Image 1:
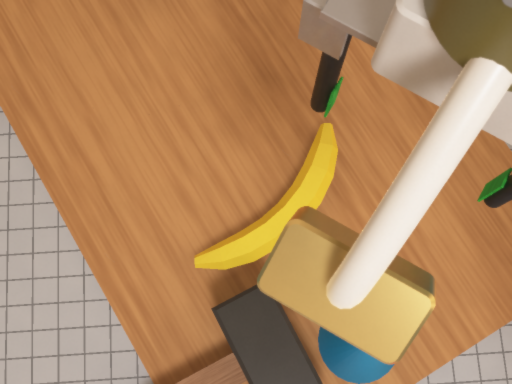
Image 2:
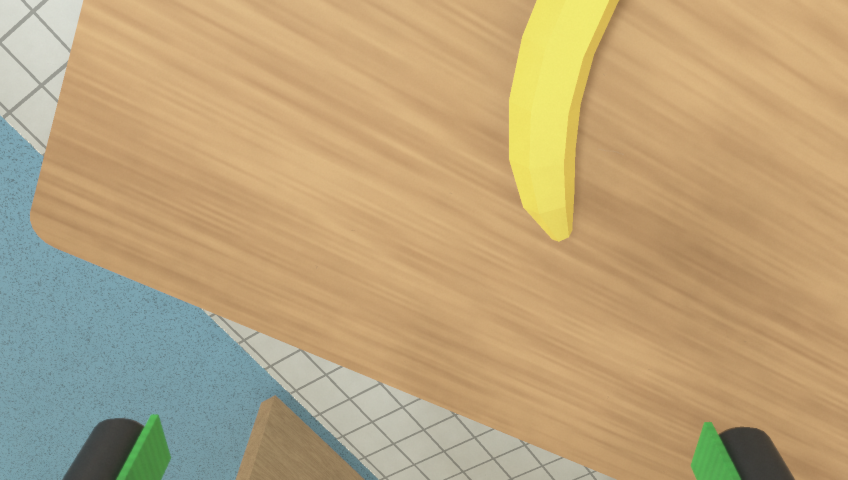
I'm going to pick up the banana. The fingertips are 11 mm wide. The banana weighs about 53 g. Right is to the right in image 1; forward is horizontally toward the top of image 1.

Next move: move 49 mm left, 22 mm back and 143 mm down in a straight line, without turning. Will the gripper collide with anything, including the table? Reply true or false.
false
